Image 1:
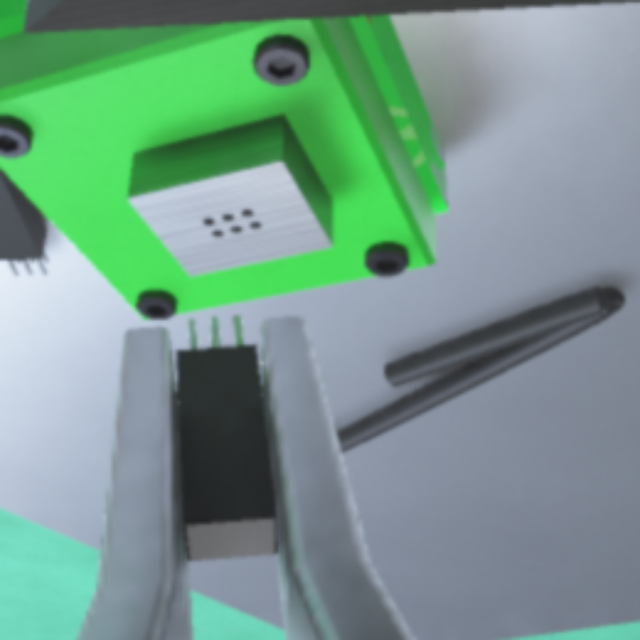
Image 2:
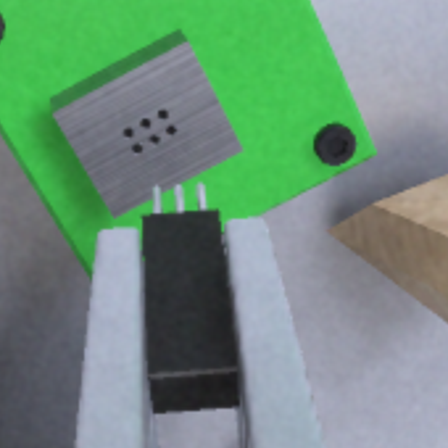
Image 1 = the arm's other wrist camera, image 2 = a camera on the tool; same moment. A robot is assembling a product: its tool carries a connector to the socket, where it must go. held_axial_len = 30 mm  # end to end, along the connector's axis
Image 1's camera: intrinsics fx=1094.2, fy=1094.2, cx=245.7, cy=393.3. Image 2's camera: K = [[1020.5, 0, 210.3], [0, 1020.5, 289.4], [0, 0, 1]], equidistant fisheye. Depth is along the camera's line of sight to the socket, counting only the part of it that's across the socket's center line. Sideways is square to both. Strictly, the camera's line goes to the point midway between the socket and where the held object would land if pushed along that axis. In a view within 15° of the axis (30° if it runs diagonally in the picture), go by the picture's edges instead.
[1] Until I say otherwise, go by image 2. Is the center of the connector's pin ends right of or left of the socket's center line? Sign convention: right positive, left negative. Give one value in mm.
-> 0
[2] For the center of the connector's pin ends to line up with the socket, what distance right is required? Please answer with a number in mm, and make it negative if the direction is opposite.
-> 0
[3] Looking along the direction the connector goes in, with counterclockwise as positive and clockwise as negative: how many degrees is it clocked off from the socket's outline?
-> -21°
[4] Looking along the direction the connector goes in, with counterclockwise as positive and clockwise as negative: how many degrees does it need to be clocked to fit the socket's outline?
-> 21°
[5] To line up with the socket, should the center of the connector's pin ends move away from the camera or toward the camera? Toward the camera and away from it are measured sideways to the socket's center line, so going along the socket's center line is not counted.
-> toward
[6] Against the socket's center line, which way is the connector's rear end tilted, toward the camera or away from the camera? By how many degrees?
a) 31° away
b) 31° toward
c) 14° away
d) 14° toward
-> c
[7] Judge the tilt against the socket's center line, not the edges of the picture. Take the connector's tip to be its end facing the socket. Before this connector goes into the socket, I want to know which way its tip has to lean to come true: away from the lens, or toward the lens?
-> Away from the lens
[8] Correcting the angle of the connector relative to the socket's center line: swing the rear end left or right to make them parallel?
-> right
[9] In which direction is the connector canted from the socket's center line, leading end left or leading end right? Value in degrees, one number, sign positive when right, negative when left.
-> +12
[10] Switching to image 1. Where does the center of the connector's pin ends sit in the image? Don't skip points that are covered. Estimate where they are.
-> [214, 328]
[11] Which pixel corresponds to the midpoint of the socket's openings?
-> [232, 223]
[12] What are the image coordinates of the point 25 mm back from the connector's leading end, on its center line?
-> [228, 501]
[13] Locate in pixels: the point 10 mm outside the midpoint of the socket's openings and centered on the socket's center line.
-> [227, 292]
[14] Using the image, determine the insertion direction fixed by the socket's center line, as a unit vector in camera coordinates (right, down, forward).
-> [0.05, -0.88, 0.47]
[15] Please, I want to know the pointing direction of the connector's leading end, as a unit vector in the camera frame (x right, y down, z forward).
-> [-0.07, -0.71, 0.70]
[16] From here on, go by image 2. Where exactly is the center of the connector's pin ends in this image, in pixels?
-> [179, 196]
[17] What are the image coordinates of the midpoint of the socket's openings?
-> [150, 132]
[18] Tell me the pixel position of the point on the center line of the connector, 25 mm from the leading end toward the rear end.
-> [191, 356]
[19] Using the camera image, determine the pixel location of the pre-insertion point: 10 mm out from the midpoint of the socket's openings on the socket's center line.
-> [161, 158]
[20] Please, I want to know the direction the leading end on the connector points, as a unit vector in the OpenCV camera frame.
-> [-0.07, -0.71, 0.70]
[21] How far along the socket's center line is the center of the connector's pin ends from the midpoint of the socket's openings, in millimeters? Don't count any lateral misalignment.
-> 17 mm
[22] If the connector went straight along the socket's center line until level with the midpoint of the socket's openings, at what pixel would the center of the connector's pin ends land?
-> [159, 149]
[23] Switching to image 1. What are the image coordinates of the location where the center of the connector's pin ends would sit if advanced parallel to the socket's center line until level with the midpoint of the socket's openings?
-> [223, 210]
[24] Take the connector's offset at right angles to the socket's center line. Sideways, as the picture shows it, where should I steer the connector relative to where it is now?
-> Further right
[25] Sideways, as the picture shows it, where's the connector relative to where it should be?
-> Too far left
